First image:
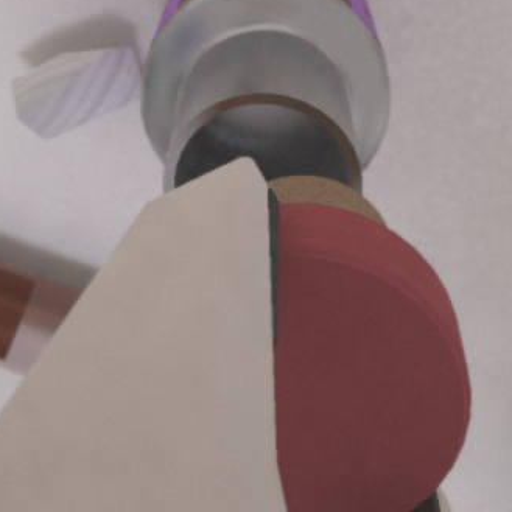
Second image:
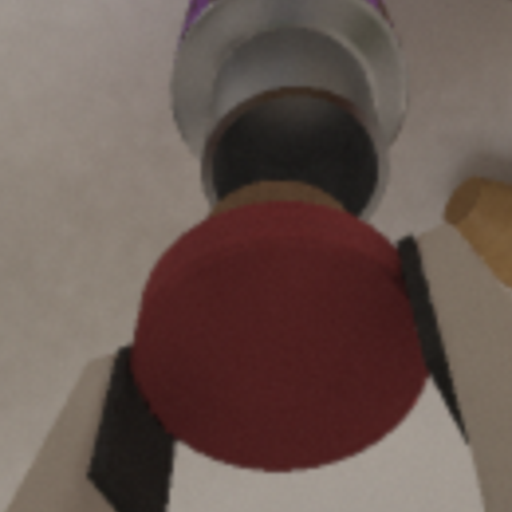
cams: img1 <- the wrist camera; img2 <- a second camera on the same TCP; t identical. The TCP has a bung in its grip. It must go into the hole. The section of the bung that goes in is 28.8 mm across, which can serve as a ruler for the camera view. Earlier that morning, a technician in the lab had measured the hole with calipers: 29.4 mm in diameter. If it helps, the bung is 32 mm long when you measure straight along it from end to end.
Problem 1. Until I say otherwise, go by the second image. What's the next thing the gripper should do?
Swing the bung's rear end 3 degrees further from the camera, pivoting on its leading end. Shift the bung 3.5 mm to the right and 6.4 mm nearer to the camera. Then slide it straight in.
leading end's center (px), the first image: (305, 257)
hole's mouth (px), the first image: (262, 186)
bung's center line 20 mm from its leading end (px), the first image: (301, 341)
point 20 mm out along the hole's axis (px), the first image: (260, 253)
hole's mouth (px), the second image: (295, 173)
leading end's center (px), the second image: (277, 253)
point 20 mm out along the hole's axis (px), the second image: (298, 231)
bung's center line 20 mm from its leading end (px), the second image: (280, 320)
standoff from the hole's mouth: 16.2 mm
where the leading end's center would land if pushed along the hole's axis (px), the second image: (276, 205)
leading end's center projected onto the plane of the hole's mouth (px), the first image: (302, 203)
